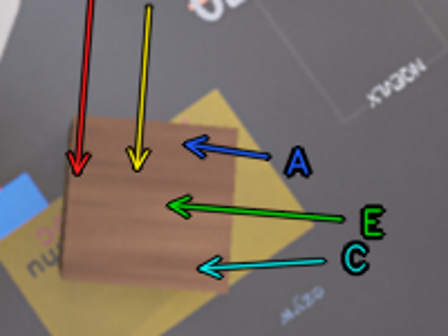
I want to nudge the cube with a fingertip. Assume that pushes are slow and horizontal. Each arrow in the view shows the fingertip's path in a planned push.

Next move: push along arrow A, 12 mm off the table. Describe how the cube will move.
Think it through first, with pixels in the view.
The push goes from [267, 156] to [186, 144].
In the view, it goes mostly left.
The center of mass is at [139, 203].
The push's line passes above the center of mass.
Pushing left, above the center of mass, turns it counterclockwise.
Answer: It slides, and turns counterclockwise by about 15° (seen from above).
